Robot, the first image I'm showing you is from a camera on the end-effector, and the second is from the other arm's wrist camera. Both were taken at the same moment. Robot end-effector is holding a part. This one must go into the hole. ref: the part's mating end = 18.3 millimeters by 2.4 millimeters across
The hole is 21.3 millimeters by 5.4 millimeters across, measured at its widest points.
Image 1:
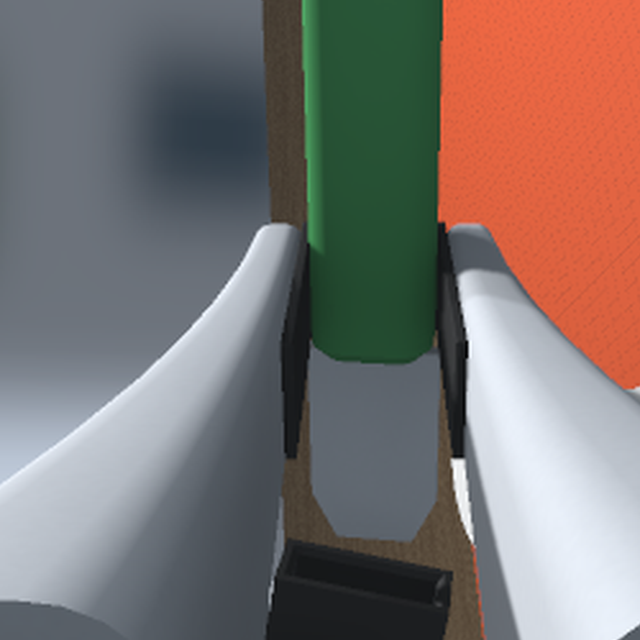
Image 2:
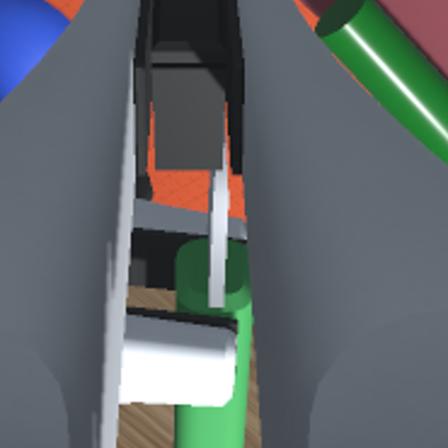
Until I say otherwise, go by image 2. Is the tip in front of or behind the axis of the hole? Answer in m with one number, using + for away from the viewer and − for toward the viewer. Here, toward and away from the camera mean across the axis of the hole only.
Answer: 0.000
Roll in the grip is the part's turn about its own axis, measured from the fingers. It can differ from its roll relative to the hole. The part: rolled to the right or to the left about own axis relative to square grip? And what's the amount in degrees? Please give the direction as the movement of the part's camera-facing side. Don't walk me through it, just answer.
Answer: 7° right
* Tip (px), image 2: (221, 119)
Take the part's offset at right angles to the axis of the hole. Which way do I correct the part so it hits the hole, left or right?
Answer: left
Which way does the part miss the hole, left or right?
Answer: right
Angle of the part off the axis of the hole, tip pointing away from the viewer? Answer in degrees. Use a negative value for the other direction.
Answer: 8
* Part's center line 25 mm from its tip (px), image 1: (374, 390)
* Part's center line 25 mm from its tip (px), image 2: (216, 237)
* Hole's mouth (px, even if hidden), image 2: (188, 105)
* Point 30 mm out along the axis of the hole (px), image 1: (397, 398)
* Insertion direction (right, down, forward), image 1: [-0.15, 0.91, 0.39]
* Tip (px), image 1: (374, 536)
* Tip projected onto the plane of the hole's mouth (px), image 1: (371, 554)
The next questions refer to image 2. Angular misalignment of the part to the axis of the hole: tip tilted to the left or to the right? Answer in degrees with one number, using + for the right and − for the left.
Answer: 1
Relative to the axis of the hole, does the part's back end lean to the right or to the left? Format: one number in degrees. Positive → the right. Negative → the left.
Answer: -1
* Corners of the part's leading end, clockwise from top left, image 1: (338, 531), (412, 537), (411, 542), (337, 536)
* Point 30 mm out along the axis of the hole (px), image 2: (188, 227)
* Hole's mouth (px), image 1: (365, 574)
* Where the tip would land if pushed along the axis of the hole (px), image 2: (221, 104)
